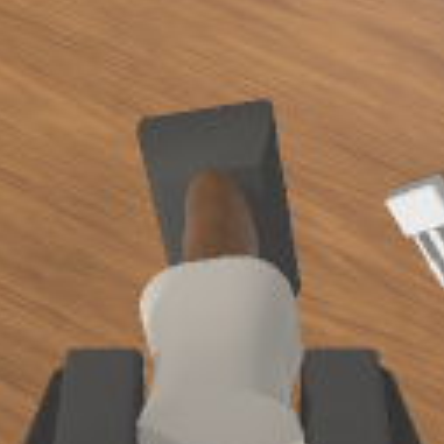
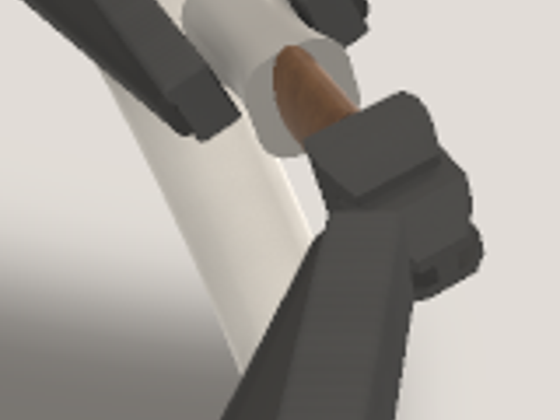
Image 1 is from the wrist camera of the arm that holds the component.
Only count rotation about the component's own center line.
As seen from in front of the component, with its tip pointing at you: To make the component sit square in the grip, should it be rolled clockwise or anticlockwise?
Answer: anticlockwise
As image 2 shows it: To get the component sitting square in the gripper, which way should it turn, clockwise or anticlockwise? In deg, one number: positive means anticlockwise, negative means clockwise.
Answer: 9.8
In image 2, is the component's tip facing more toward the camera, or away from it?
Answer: toward
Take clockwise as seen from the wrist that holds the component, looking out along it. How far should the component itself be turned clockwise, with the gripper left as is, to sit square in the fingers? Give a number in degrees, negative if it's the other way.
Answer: 9.8
